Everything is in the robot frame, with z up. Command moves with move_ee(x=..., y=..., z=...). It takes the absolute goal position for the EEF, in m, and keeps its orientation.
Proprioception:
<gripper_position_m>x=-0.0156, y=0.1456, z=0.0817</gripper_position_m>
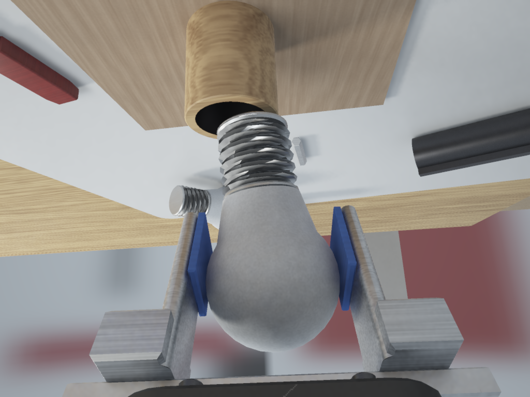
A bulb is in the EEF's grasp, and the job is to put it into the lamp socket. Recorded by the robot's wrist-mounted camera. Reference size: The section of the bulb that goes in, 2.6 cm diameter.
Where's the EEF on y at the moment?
0.1456 m
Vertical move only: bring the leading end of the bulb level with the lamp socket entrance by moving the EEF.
move_ee(x=-0.0156, y=0.1456, z=0.0774)
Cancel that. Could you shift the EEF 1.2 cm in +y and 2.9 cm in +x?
move_ee(x=0.0134, y=0.1576, z=0.0817)
